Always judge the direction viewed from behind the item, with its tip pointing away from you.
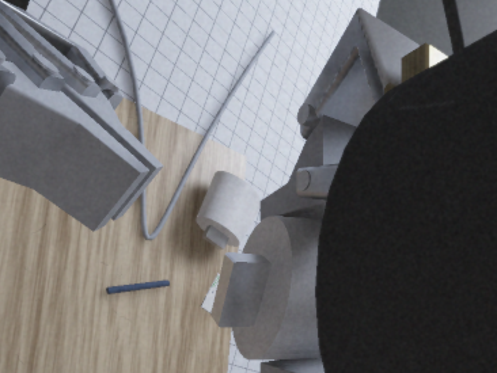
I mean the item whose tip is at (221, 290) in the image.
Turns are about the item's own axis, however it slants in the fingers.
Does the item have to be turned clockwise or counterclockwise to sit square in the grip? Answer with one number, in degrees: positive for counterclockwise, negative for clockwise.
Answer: -28
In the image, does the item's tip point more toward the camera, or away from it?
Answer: Toward
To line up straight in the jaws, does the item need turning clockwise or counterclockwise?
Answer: Clockwise
